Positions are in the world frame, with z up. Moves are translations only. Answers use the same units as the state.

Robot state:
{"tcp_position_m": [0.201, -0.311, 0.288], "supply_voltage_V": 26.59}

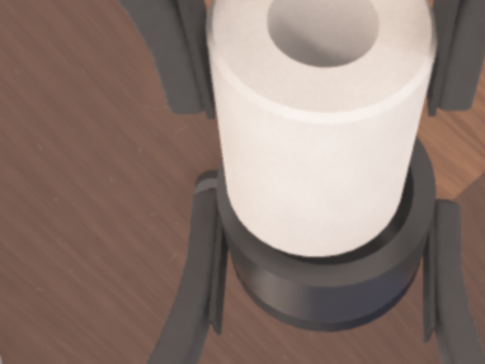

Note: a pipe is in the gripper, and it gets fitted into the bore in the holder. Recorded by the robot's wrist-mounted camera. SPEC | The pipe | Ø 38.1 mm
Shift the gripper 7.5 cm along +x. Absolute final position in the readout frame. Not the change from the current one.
[0.276, -0.311, 0.288]
